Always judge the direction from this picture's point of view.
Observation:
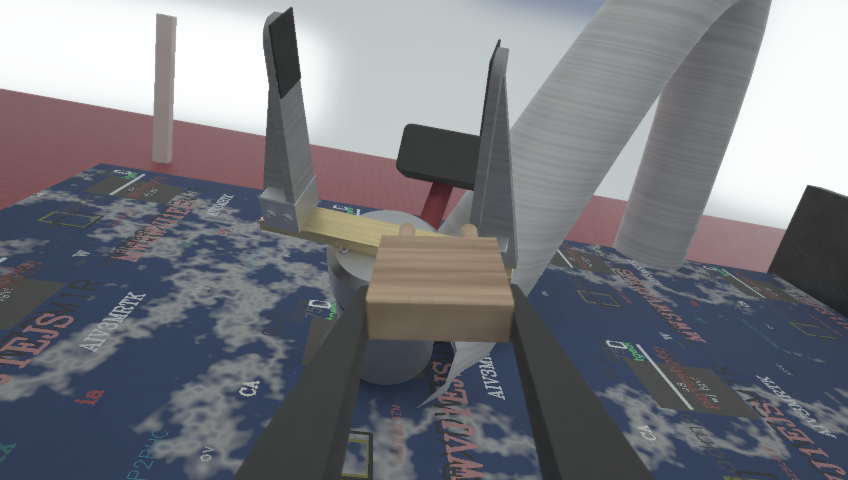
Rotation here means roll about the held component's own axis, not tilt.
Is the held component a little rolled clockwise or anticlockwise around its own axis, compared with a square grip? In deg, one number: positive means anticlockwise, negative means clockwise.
-2

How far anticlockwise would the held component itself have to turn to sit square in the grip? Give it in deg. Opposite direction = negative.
2
